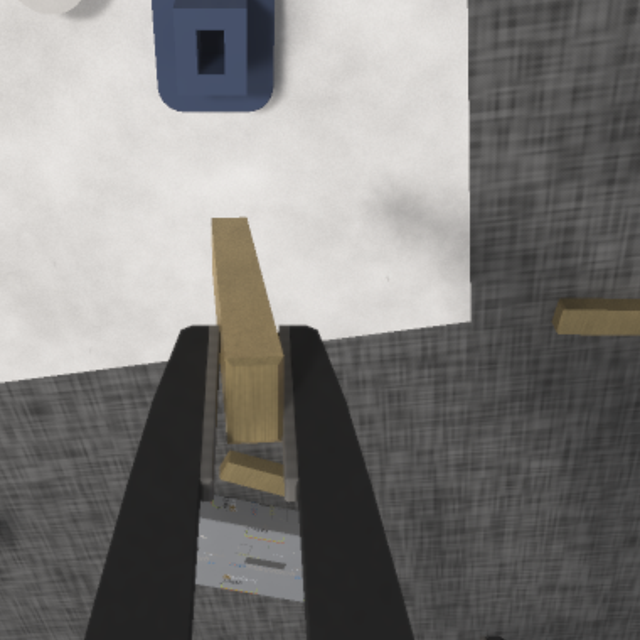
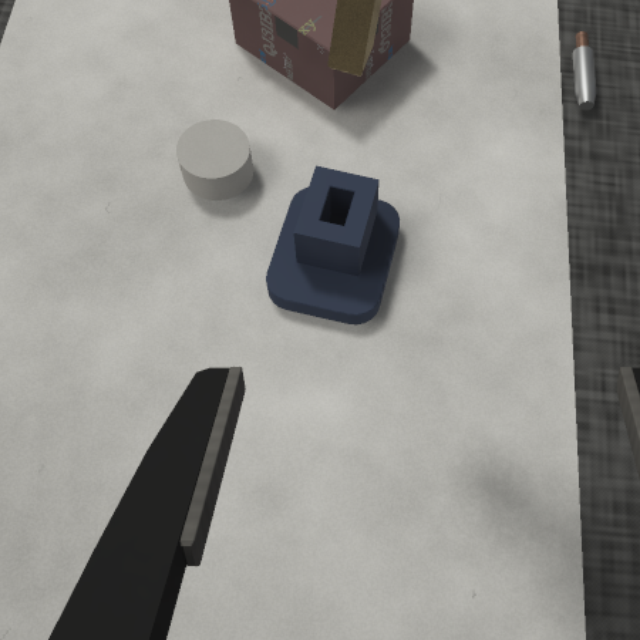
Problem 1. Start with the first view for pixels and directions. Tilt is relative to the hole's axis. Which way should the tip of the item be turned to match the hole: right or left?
Right
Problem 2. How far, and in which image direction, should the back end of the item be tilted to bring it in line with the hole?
3° to the left
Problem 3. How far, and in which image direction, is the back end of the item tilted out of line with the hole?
3° to the right
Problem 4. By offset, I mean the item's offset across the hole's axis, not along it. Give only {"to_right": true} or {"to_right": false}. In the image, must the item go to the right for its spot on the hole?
{"to_right": false}
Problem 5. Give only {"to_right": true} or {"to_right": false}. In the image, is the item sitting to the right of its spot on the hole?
{"to_right": true}
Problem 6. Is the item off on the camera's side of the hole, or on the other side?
the other side
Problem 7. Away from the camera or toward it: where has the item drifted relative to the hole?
Away from it
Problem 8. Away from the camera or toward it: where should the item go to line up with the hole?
Toward it
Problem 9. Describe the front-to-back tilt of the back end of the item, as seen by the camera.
Leaning toward the camera
